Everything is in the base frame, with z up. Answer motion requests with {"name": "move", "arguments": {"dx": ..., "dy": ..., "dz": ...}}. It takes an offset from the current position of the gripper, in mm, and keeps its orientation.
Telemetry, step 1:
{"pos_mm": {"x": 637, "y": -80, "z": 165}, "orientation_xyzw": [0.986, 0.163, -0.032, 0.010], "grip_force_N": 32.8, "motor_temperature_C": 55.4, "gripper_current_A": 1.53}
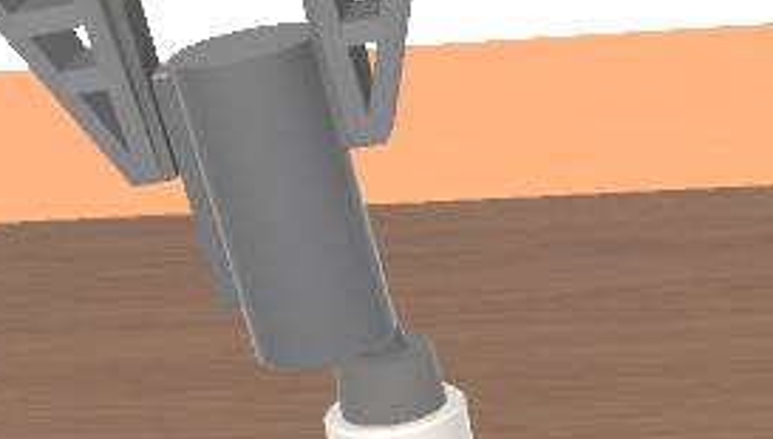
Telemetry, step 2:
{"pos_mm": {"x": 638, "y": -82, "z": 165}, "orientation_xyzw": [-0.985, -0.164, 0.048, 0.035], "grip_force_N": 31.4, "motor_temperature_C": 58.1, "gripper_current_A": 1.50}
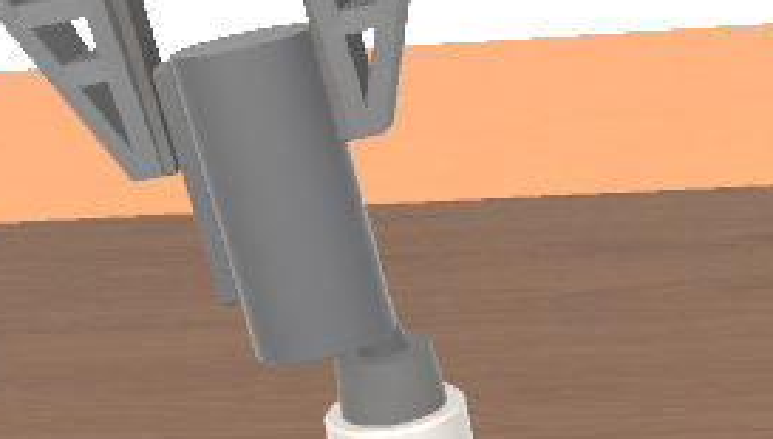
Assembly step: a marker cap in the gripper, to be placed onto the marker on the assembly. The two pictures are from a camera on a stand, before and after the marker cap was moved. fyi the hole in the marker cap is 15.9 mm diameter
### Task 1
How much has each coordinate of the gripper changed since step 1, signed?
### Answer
{"x": 1, "y": -2, "z": 0}
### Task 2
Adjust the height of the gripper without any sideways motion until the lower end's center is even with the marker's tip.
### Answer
{"name": "move", "arguments": {"dx": 0, "dy": 0, "dz": -1}}
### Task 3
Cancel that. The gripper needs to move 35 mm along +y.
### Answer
{"name": "move", "arguments": {"dx": 0, "dy": 35, "dz": 0}}
